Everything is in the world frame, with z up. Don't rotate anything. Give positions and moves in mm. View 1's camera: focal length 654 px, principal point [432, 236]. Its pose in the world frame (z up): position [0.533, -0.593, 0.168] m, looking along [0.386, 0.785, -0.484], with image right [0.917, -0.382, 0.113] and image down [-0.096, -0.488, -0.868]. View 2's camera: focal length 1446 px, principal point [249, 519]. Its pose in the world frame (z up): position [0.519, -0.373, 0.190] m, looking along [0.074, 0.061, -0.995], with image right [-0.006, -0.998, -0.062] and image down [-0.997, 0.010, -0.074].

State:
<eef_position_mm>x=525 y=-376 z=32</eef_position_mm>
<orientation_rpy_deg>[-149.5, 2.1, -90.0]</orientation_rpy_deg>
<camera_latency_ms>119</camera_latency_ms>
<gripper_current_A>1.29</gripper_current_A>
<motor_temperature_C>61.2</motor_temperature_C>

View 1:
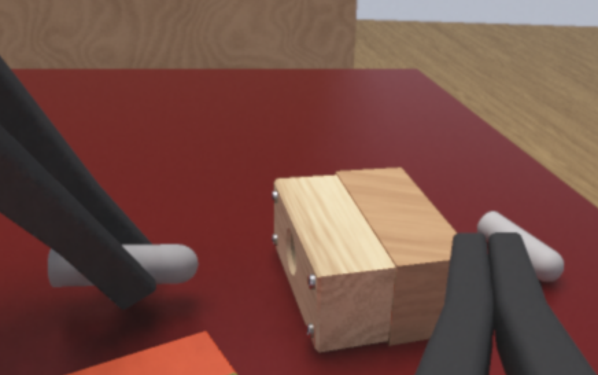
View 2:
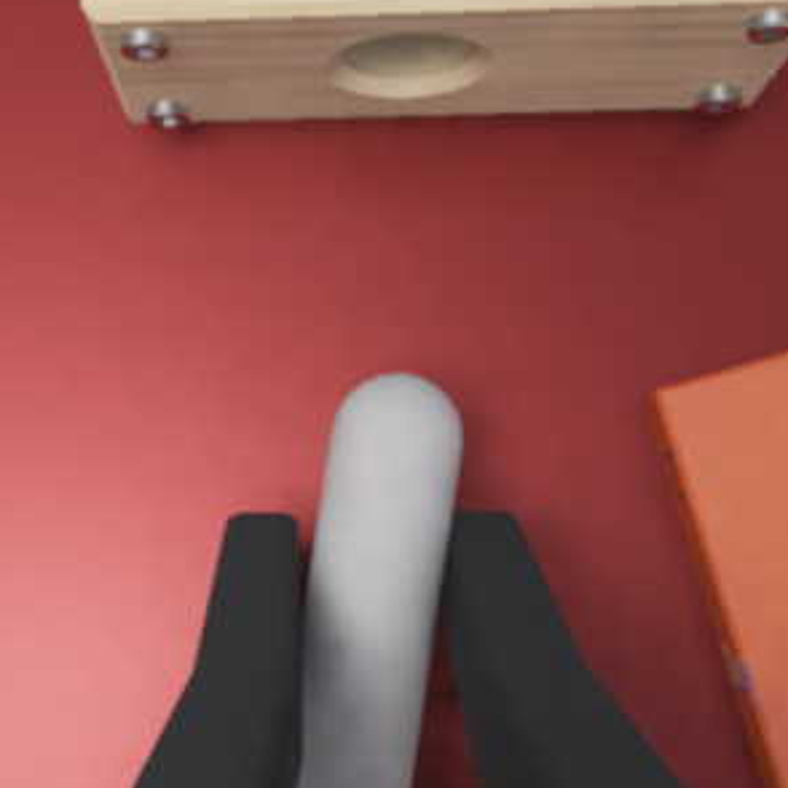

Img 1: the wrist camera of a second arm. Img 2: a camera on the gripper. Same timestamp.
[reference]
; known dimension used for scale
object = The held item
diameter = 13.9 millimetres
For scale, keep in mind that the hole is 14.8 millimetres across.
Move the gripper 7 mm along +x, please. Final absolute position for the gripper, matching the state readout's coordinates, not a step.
x=532 y=-376 z=32
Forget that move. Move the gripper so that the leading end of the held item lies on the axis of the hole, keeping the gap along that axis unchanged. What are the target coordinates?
x=525 y=-377 z=33
